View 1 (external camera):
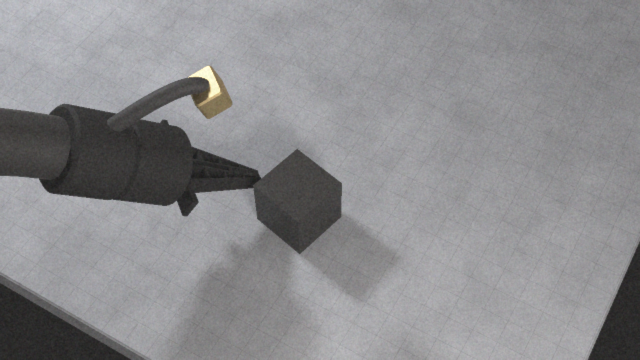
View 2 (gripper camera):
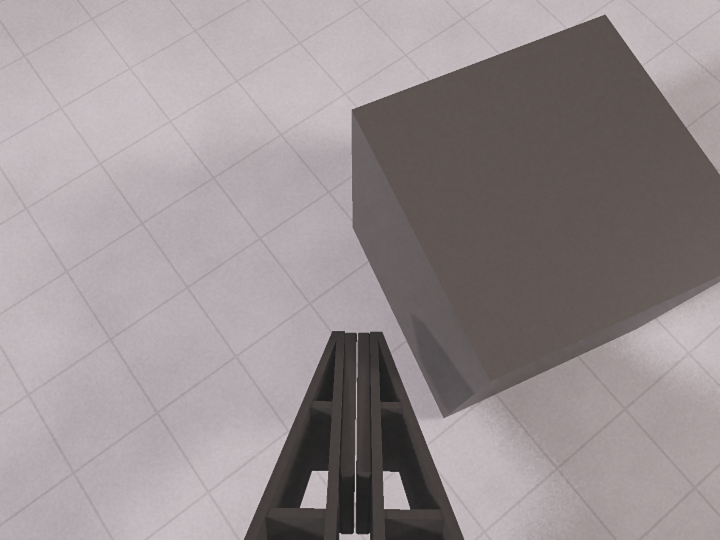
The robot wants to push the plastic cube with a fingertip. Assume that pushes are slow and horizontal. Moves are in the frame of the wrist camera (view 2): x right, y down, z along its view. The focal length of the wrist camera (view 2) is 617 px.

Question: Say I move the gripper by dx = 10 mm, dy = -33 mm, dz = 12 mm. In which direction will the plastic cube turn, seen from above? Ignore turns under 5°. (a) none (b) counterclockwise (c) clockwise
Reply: c

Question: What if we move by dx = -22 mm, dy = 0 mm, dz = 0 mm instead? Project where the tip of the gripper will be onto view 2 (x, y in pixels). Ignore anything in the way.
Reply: (253, 360)

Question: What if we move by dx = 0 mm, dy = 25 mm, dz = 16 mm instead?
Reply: (357, 457)
